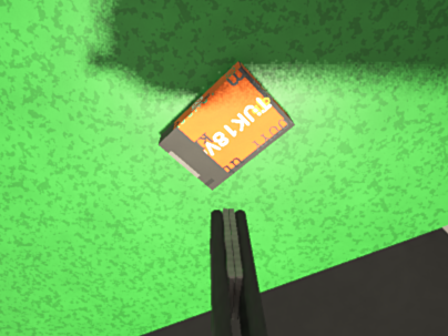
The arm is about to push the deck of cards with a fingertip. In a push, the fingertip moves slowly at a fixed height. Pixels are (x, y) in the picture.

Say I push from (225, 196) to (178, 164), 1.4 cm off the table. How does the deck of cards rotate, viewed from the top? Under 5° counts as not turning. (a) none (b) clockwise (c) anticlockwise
b
